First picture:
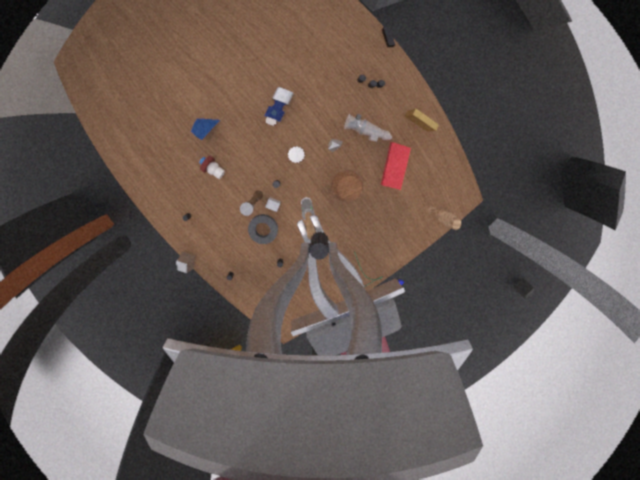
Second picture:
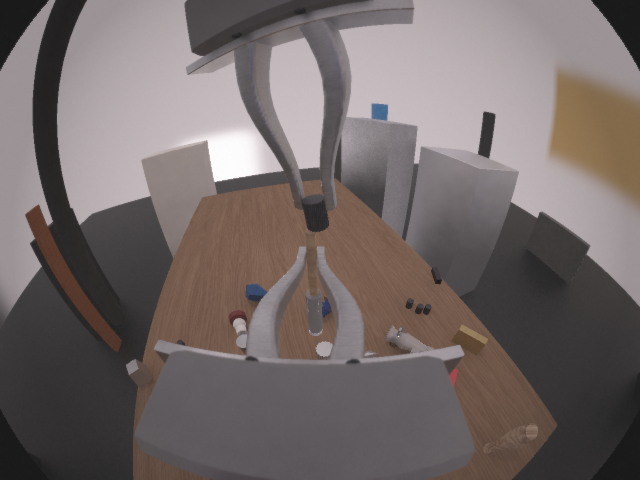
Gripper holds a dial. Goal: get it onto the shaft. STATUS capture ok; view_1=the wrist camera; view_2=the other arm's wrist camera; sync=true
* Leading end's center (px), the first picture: (319, 239)
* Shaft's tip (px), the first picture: (311, 235)
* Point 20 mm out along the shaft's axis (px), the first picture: (313, 246)
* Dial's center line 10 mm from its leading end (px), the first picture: (319, 245)
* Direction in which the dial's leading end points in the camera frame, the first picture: [0.02, -0.47, 0.88]
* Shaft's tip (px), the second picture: (310, 231)
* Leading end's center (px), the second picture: (318, 226)
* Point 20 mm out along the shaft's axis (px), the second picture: (309, 203)
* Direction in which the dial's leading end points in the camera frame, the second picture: [0.15, 0.81, 0.57]
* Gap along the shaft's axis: 5.6 mm
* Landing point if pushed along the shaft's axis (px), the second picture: (318, 233)
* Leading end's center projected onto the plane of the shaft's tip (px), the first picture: (319, 236)

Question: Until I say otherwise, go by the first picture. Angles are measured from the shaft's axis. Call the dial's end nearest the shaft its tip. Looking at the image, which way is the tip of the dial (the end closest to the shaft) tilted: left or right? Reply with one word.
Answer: right

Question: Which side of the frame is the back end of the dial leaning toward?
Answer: Left

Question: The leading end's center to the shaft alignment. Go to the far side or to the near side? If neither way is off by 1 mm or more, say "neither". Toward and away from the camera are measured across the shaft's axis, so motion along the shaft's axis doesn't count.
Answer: Near side

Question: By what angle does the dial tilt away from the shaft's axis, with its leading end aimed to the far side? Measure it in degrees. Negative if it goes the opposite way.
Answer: -4

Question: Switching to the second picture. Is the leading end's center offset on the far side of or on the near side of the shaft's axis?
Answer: Near side
